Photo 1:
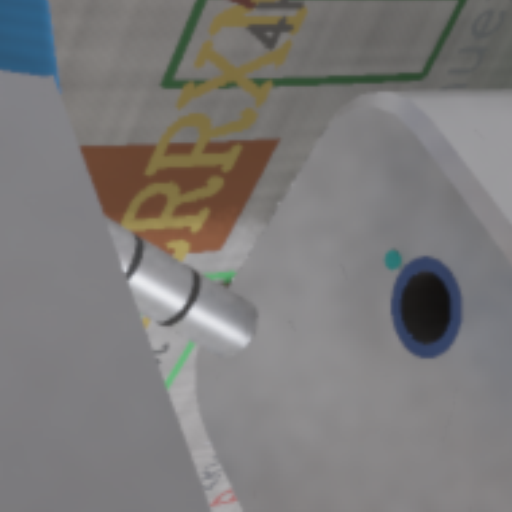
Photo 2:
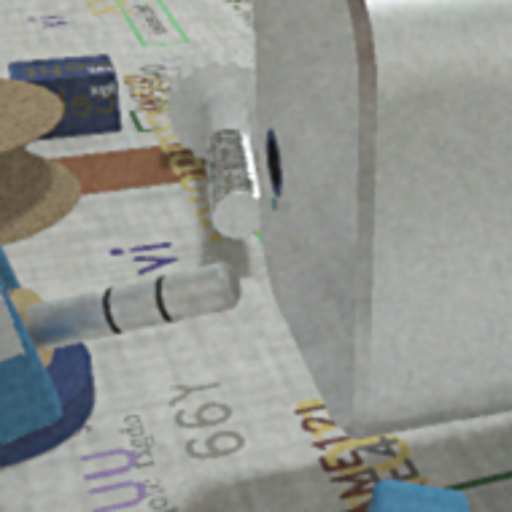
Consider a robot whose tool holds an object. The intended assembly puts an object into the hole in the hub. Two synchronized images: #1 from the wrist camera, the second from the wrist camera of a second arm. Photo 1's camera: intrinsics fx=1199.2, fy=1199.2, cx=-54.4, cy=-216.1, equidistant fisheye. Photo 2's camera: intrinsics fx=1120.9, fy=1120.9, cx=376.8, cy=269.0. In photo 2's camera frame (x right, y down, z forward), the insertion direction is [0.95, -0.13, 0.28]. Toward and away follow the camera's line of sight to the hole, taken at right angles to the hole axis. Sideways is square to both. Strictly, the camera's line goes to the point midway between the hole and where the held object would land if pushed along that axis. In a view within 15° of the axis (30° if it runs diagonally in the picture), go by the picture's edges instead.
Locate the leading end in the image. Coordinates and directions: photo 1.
(241, 333)
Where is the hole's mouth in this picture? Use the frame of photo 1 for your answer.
(425, 307)
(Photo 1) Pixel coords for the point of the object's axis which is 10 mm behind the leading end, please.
(170, 293)
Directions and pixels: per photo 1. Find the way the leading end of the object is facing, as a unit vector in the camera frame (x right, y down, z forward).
[0.79, 0.58, 0.18]
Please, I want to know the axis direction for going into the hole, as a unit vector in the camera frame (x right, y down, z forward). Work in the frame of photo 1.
[0.93, 0.14, 0.34]
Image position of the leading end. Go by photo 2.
(234, 284)
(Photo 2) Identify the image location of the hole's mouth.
(274, 163)
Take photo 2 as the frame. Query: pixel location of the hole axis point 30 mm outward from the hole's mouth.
(53, 187)
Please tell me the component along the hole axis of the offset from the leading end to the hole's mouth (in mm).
9
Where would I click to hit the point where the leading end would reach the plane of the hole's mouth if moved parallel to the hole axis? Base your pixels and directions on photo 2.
(300, 274)
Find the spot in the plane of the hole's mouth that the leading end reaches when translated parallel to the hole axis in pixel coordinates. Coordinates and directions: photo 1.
(311, 324)
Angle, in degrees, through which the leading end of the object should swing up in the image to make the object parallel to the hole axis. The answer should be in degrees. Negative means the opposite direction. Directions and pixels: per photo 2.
-6
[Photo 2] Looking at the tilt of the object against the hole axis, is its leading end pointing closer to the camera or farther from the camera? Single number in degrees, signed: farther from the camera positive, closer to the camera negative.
-28
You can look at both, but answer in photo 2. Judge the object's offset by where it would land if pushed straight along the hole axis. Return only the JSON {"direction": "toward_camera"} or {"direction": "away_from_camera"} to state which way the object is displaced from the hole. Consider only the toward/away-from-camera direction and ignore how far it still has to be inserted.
{"direction": "toward_camera"}
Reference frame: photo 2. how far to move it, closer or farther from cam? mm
farther, 8 mm
